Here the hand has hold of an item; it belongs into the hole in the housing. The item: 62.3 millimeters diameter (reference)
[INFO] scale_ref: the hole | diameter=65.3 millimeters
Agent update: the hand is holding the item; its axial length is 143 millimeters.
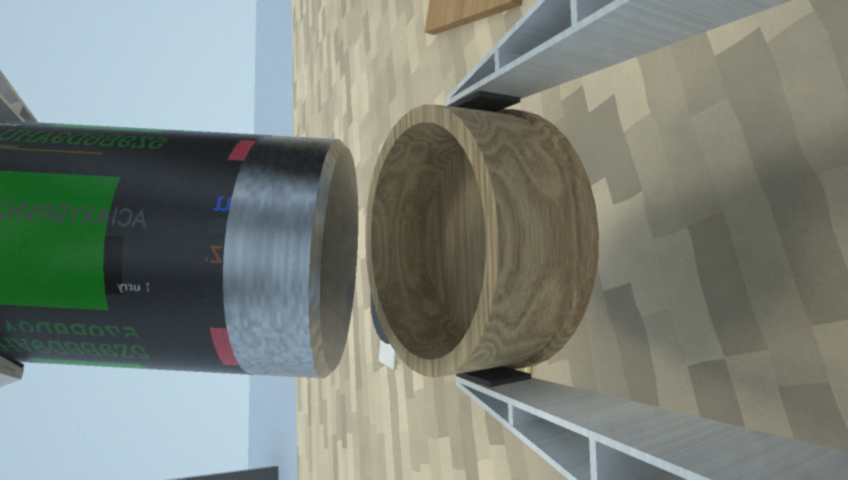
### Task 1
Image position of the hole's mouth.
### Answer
(416, 241)
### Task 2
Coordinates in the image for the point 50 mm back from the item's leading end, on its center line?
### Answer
(155, 247)
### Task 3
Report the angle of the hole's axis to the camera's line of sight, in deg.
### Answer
62 degrees
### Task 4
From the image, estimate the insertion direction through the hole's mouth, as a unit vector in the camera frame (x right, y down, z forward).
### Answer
[0.87, -0.02, 0.49]
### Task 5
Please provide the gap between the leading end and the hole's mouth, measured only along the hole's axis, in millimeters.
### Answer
21 mm
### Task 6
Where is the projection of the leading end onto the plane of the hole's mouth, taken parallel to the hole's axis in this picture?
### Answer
(411, 255)
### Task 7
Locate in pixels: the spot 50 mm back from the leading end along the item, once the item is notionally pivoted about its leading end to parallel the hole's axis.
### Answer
(125, 266)
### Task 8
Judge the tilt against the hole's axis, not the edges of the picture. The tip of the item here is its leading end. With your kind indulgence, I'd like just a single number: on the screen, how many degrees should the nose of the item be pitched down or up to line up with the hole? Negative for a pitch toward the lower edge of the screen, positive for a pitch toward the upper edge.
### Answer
+5°
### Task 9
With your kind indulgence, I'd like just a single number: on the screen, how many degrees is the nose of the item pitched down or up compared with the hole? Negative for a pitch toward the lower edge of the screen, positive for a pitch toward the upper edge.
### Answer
-5°
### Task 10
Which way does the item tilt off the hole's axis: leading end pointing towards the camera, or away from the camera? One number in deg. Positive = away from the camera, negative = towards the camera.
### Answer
-29
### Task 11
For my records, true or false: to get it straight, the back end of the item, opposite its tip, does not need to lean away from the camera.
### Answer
True
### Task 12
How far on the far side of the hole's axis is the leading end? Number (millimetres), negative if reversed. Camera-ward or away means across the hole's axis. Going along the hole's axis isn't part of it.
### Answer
4
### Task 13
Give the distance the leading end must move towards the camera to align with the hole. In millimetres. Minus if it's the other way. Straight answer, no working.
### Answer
4
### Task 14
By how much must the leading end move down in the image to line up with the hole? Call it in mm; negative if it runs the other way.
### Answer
-4
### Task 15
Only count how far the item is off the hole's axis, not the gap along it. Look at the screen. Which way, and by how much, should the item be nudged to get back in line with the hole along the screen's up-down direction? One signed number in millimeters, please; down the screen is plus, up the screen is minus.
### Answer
-4 mm
